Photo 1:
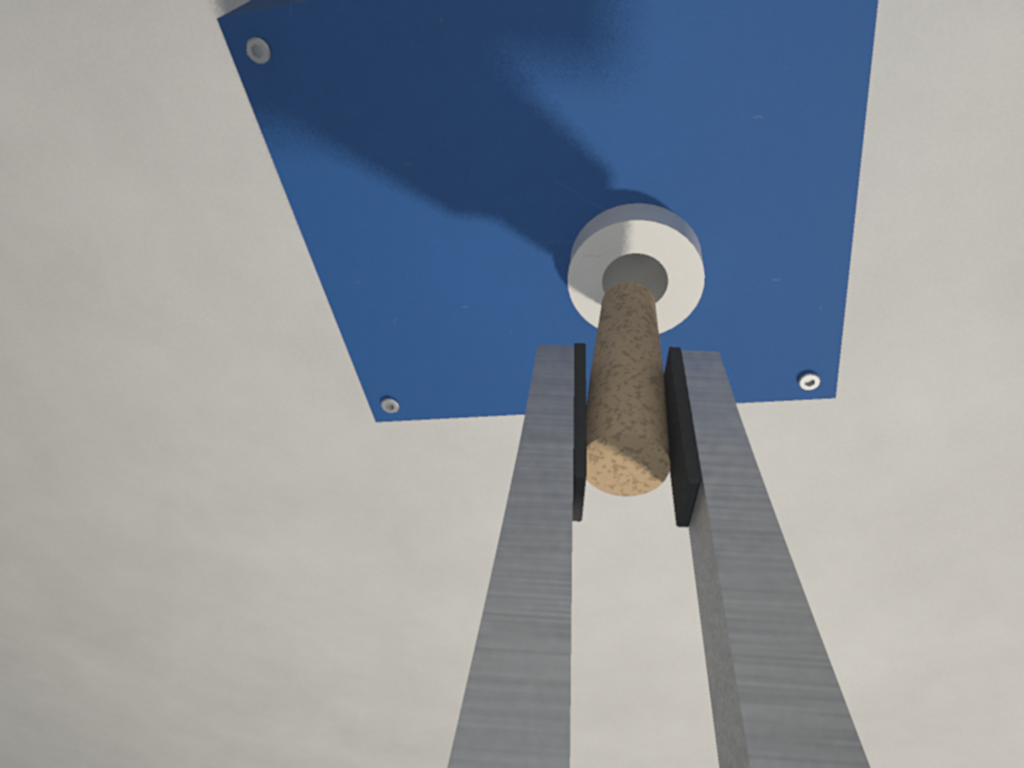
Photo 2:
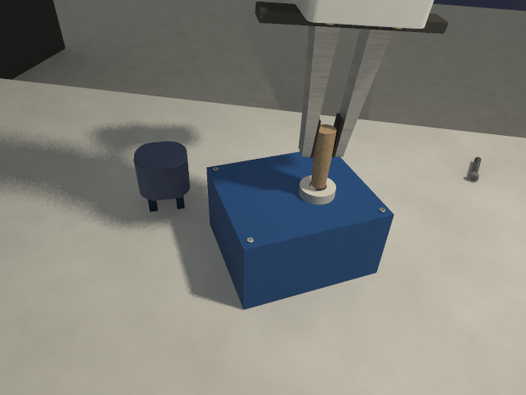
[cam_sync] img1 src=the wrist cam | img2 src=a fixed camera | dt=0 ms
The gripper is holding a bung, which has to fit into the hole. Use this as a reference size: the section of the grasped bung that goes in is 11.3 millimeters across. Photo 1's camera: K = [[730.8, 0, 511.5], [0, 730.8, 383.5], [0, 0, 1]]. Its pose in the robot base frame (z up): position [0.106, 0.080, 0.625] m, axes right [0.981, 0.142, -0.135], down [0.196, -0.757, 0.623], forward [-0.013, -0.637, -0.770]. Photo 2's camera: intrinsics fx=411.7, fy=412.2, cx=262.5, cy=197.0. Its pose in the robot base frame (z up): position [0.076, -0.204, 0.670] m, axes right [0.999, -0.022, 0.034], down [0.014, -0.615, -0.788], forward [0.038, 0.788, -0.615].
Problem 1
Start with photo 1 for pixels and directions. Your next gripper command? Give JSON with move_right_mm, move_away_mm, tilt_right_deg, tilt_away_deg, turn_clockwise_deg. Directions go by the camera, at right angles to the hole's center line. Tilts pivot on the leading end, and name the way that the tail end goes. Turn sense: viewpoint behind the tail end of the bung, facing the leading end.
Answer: {"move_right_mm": 1.1, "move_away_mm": -2.8, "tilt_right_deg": 0, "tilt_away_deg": 0, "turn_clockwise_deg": 0}
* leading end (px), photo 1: x=628, y=305
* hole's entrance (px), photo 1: x=634, y=282
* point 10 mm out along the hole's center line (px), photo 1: x=634, y=313
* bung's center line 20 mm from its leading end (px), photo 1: x=626, y=374
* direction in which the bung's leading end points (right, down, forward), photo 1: [0.13, -0.62, 0.77]
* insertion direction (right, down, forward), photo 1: [0.13, -0.62, 0.77]
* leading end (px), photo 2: x=318, y=184
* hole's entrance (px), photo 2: x=317, y=185
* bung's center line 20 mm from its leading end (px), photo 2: x=322, y=158
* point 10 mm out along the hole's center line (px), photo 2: x=319, y=173
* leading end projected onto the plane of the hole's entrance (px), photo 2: x=317, y=188
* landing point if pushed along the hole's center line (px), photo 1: x=628, y=295
